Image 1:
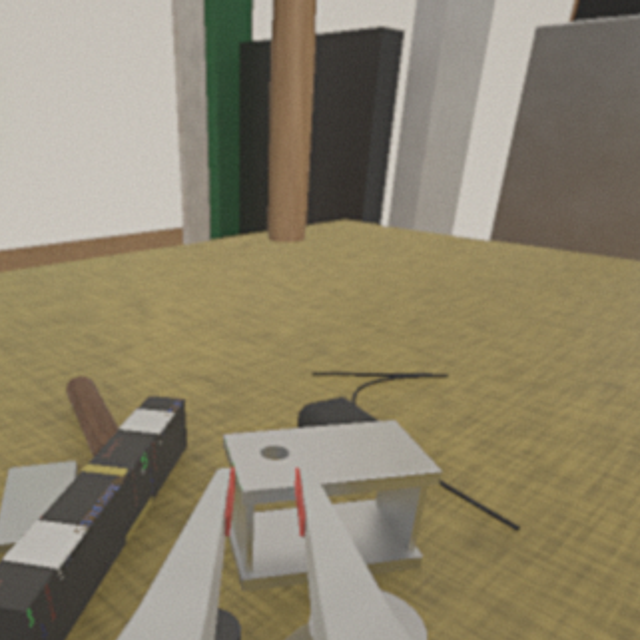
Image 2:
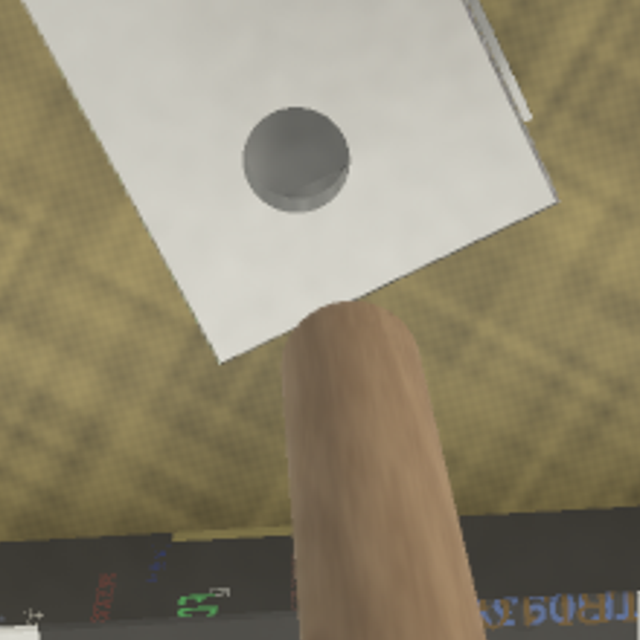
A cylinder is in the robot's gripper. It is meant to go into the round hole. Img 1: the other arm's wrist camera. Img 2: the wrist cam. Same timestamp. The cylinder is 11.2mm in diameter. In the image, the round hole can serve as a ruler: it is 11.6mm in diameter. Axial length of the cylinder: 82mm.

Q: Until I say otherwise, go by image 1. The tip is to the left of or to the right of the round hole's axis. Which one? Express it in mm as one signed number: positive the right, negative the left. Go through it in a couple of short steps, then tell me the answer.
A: Tip at (286, 238), round hole at (274, 452)
Gap along the axis ≈ 77.4 mm
Pushed straight in, it lands at (277, 460)
Its miss has a component of 3.1 px to the right
Scale that way ≈ 2.64 px/mm
Offset = 3.1 / 2.64 = 1.2 mm
Answer: +1.2

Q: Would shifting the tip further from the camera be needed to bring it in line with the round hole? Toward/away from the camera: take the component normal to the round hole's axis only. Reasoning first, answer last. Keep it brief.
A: Image 1: tip at (286, 238), round hole at (274, 452)
Image 2: tip at (350, 367), round hole at (296, 160)
Let g be the gap along the axis, d the offset away from image 1's camera, and s the offset to the right in image 1
s ≈ 1.2 mm
In image 1 it looks 64.6 mm out along the axis: 0.87 g + 0.49 d = 64.6
In image 2 it looks 5.1 mm across the axis (right is positive): -0.97 d - 0.26 s = 5.1
Solving: g = 77.4 mm, d = -5.6 mm
Answer: yes

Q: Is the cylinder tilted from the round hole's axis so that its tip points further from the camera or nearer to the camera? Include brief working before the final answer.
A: If it were straight, the cylinder would be seen about 81° from end-on
It's seen about 79° from end-on
Its rear end leans 81 - 79 = 2° nearer to the camera, so its tip points further from the camera
Answer: further
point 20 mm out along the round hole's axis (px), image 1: (276, 404)
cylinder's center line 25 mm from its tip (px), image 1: (289, 142)
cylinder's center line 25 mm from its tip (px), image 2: (367, 480)
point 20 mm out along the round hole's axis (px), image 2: (294, 208)
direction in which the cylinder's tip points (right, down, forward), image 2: [-0.05, -0.44, 0.90]
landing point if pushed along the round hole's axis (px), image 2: (344, 139)
